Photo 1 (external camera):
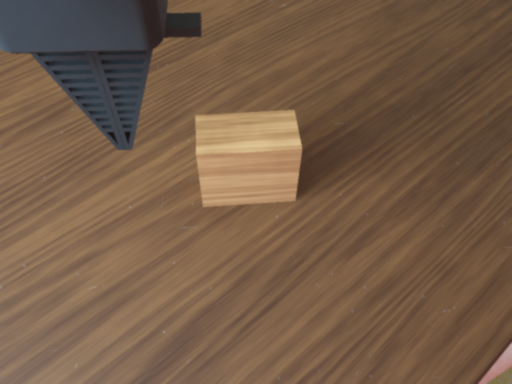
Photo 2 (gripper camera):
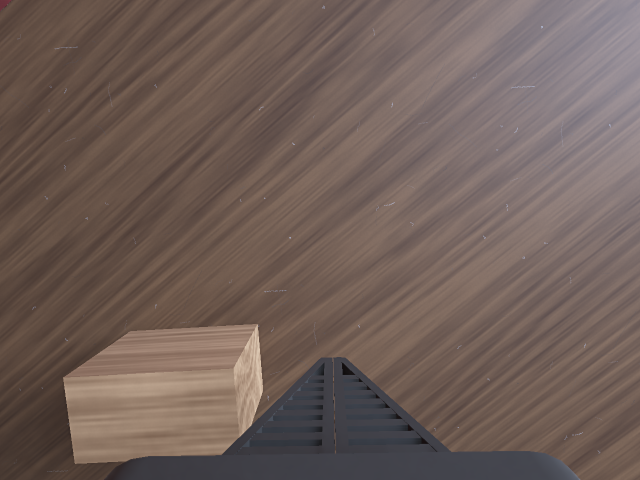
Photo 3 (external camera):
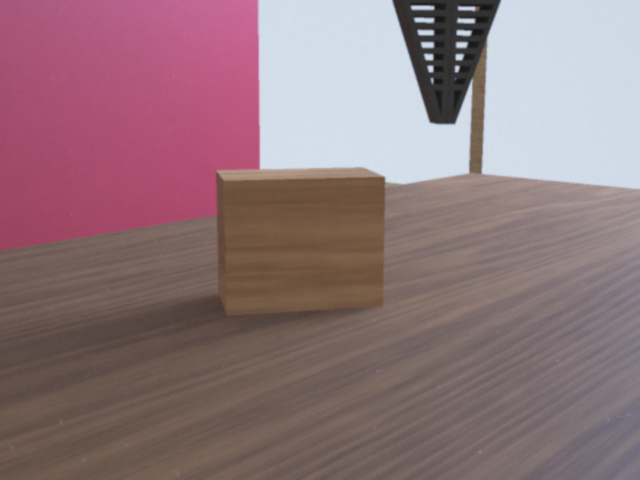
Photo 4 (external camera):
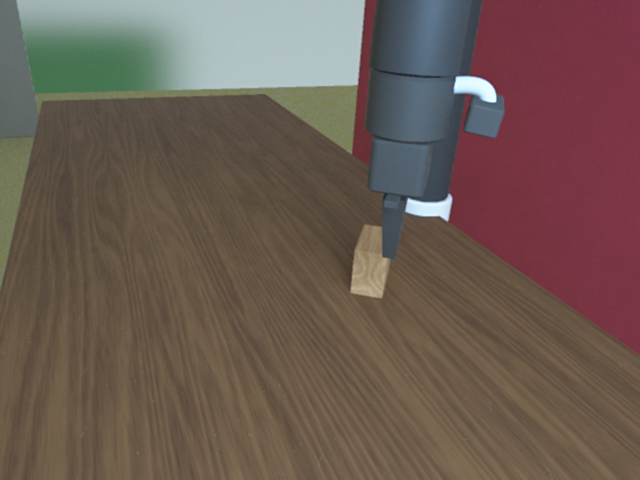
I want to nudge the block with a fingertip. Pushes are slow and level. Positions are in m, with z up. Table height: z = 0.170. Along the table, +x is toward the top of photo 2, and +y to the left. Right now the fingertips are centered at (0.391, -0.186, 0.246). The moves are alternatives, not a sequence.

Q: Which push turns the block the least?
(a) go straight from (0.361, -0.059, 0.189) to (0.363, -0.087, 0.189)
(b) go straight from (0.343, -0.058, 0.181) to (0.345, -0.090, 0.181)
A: (a)

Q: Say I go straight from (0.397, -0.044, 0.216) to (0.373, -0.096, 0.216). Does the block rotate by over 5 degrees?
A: No.

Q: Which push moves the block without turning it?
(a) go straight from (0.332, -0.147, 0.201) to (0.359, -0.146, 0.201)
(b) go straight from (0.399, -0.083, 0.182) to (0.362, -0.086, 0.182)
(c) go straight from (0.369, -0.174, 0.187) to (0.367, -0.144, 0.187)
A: (c)

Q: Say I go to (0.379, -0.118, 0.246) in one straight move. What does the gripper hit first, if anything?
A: Nothing

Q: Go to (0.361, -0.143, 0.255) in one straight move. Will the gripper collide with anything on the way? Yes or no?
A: No

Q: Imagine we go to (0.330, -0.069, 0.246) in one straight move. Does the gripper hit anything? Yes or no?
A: No
